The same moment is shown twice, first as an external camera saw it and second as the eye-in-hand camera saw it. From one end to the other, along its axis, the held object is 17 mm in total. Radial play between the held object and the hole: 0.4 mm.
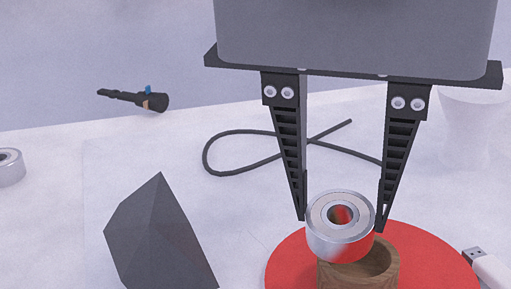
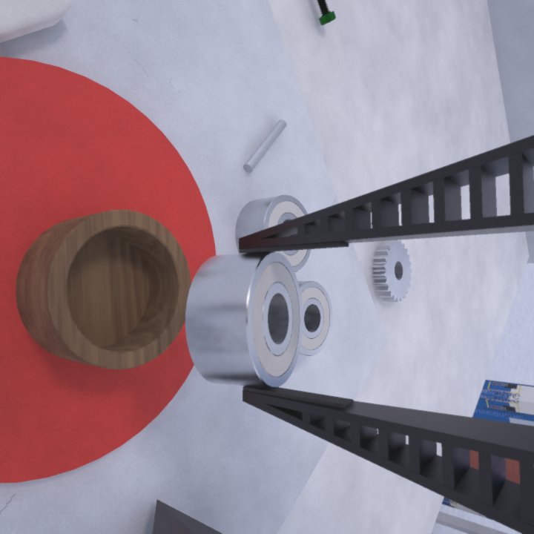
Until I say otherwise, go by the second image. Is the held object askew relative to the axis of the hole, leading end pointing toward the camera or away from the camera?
Toward
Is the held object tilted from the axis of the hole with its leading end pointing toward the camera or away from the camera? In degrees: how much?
Toward, 16°
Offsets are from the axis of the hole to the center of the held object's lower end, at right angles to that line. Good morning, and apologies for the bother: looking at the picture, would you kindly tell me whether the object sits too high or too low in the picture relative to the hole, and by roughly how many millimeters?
Too low, by 7.5 mm
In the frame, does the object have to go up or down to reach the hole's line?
It has to go up in the frame.
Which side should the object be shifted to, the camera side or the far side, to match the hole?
The camera side, 15.7 mm.
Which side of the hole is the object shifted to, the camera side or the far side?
The far side, 15.7 mm.
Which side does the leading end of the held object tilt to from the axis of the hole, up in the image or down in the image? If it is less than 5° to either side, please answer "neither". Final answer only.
neither
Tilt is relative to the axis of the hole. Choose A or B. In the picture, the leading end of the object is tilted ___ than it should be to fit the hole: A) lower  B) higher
A
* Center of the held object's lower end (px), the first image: [339, 235]
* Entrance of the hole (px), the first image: [358, 255]
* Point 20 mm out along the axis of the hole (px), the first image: [360, 227]
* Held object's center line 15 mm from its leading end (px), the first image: [339, 217]
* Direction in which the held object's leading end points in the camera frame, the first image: [0.09, 0.72, 0.69]
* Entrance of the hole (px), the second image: [129, 288]
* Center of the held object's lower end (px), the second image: [223, 318]
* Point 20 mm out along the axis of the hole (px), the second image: [171, 288]
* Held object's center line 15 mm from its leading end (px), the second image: [270, 318]
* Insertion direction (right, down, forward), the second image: [-0.75, 0.03, 0.66]
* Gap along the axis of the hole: 23.8 mm
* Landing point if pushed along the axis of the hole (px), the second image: [171, 315]
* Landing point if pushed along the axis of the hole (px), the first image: [338, 269]
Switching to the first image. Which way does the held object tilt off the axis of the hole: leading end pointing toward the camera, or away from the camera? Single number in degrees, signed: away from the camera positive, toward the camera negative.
16
